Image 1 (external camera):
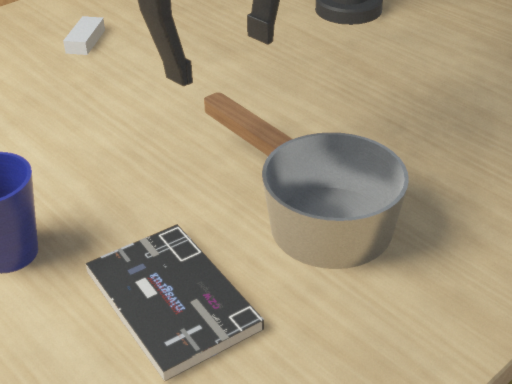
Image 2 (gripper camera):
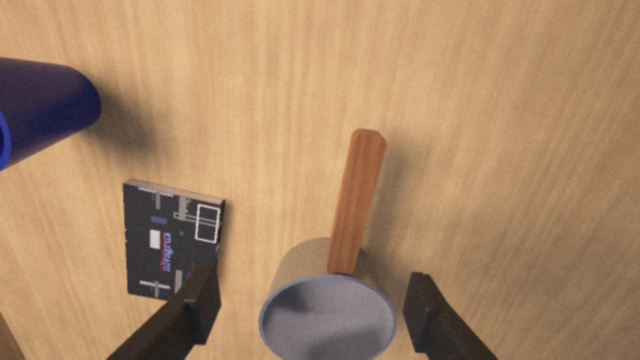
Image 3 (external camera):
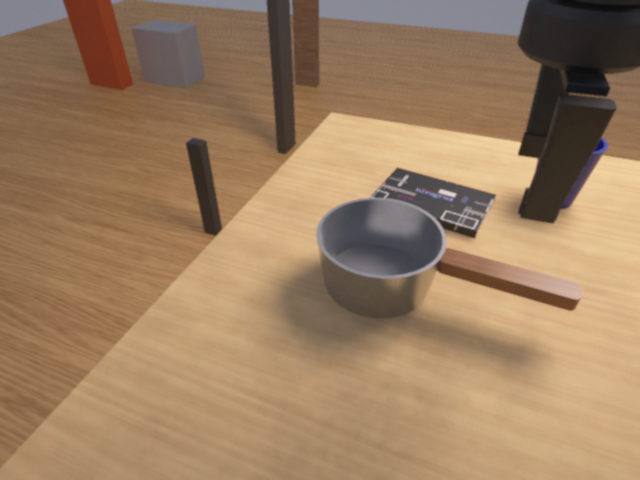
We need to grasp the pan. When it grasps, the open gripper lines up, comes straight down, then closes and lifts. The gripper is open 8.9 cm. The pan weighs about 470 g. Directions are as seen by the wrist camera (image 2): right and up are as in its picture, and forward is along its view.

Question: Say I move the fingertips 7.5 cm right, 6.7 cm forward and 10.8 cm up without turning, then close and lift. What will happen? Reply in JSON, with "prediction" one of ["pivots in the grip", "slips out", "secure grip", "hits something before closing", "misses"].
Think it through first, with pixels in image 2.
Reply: Open fingertips: (357, 98) and (480, 104)
Their height above the table: 2.5 cm
Way in: clear.
Between the pads: nothing. They close 0.5 cm to the side of it.
Answer: {"prediction": "misses"}

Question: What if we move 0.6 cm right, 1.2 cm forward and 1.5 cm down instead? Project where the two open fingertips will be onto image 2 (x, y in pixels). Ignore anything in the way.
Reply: (239, 304) and (410, 310)

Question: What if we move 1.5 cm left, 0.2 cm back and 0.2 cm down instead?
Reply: (185, 290) and (375, 298)
